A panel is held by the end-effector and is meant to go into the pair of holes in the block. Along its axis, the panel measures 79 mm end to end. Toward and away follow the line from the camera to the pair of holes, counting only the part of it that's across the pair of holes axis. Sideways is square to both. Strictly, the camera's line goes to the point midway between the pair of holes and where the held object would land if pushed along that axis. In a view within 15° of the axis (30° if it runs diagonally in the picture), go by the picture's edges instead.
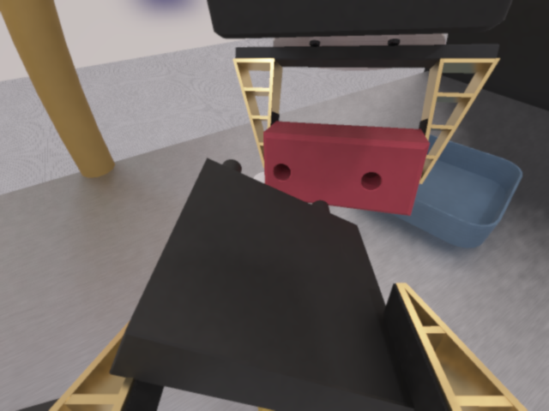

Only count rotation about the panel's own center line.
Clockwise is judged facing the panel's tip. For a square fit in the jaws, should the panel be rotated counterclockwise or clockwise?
clockwise
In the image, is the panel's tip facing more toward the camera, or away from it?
away
